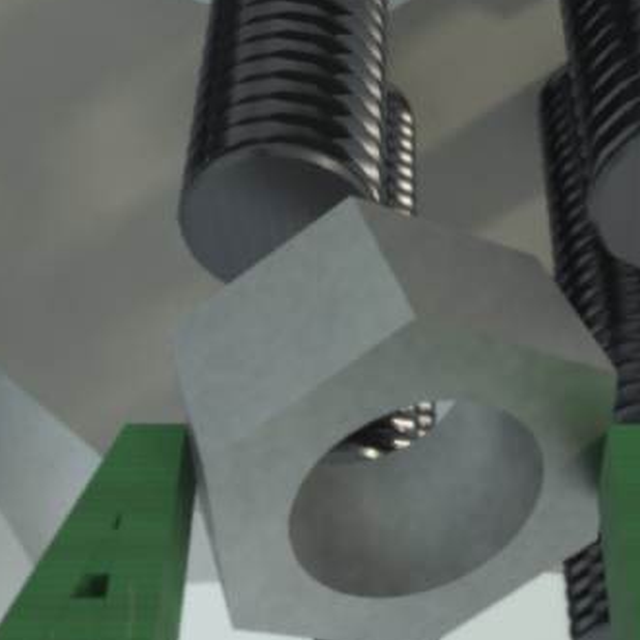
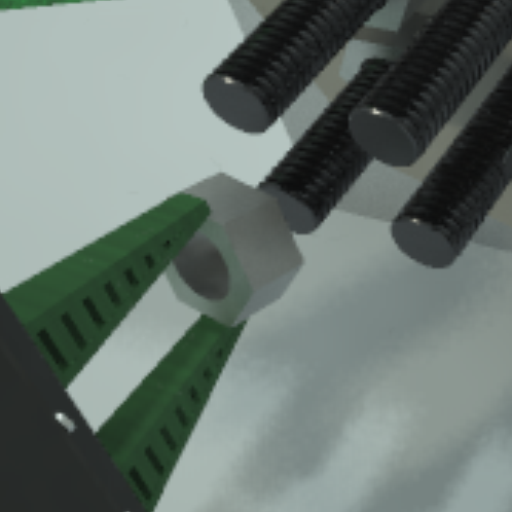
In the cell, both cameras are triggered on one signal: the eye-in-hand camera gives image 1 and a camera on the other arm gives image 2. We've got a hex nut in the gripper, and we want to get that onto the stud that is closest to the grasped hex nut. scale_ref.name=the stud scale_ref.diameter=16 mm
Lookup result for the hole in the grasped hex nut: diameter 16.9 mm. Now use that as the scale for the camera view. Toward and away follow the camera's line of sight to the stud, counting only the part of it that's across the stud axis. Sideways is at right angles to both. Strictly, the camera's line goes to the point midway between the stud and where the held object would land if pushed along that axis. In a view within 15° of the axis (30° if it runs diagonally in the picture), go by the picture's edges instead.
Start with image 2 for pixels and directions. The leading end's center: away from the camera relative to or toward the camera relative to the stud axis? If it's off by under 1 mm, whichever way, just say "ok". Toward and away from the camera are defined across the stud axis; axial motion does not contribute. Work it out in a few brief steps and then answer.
Image 2: leading end at (252, 235), stud at (284, 211)
Image 1: leading end at (360, 374), stud at (281, 232)
Let g be the gap along the axis, d the offset away from image 2's camera, and s the offset to the right in image 2
s ≈ -1.9 mm
In image 2 it looks 7.8 mm out along the axis: 0.88 g + 0.48 d = 7.8
In image 1 it looks 6.4 mm across the axis (right is positive): -0.87 d - 0.48 s = 6.4
Solving: g = 12.3 mm, d = -6.3 mm
=> Toward
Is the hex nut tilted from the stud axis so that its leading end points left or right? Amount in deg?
Right, 18°
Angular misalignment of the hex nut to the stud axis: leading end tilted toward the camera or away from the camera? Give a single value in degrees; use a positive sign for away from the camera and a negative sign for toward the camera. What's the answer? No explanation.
8
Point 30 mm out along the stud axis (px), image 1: (252, 571)
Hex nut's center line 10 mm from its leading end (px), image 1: (401, 468)
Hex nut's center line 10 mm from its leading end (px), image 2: (213, 256)
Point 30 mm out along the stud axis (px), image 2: (199, 312)
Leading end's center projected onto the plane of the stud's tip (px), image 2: (286, 195)
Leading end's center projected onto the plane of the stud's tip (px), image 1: (363, 253)
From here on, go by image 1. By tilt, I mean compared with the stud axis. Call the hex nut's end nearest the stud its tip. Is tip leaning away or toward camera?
away
